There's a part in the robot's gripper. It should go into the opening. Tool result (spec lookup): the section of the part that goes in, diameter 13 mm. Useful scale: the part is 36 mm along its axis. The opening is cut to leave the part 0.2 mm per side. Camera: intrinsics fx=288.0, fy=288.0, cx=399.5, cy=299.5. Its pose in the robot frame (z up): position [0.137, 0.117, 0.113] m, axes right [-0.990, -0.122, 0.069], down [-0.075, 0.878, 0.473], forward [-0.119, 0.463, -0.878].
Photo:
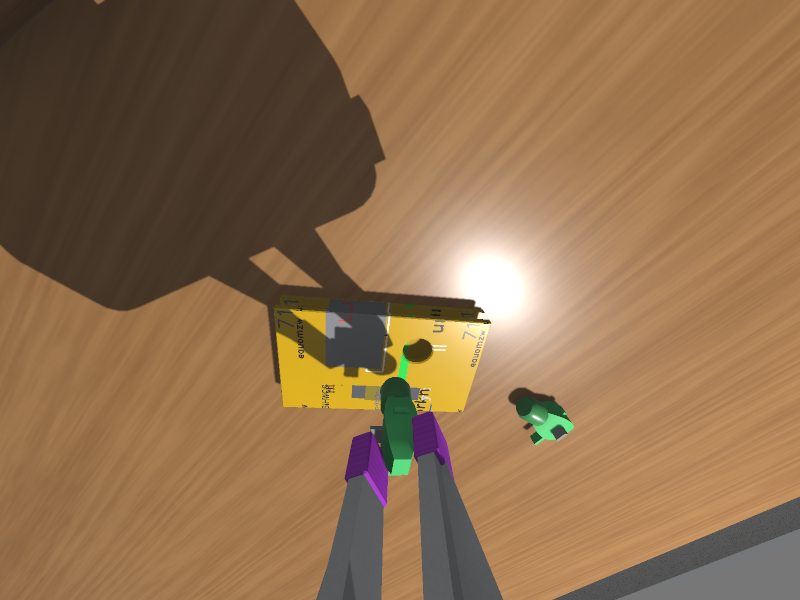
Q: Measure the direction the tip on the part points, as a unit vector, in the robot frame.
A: [0.00, 0.00, -1.00]
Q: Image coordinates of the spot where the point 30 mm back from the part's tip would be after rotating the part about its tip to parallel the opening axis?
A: [399, 450]
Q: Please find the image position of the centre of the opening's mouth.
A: [417, 351]
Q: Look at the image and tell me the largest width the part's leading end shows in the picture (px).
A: 24 px
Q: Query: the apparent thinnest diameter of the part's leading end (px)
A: 18 px
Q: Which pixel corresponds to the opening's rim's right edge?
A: [432, 349]
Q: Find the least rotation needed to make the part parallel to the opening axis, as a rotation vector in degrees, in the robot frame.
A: [0, 0, 0]
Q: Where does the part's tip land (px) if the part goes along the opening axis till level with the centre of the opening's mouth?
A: [394, 372]
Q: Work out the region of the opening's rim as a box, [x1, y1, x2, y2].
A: [402, 339, 432, 363]
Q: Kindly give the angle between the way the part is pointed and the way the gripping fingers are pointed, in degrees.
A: 10°
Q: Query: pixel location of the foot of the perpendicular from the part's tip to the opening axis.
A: [420, 364]
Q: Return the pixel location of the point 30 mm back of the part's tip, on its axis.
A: [399, 450]
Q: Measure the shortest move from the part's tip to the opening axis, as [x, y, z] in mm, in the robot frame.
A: [-9.1, -12.8, 0.0]
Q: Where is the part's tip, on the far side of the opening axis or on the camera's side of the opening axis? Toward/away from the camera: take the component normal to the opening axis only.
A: far side
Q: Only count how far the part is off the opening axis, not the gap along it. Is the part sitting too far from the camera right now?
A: Yes
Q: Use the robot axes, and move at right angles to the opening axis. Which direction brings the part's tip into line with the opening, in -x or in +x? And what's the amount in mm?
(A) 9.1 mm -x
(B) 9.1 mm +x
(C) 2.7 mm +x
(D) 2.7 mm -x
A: A
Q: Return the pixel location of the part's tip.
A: [395, 385]
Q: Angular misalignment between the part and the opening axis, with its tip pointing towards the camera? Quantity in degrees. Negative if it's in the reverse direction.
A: 0
